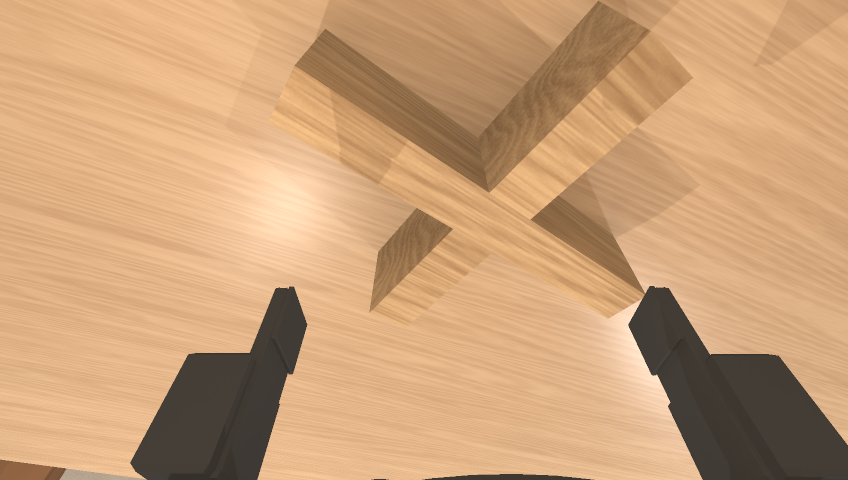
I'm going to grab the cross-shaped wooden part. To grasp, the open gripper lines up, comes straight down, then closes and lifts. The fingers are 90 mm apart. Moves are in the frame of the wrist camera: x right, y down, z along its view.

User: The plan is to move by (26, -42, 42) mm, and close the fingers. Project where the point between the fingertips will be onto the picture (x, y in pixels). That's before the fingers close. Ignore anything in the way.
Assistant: (524, 176)

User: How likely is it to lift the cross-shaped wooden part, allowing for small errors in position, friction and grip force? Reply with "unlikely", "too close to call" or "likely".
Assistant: likely

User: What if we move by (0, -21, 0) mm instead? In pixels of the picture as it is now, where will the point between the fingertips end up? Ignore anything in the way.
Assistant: (467, 227)

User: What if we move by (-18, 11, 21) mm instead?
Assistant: (404, 329)

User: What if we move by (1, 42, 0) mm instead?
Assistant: (473, 461)

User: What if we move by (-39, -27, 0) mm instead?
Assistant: (323, 204)

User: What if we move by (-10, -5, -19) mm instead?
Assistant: (432, 298)

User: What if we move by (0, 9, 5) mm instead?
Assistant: (465, 334)

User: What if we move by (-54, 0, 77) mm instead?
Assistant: (333, 277)

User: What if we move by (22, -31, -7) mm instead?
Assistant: (558, 188)
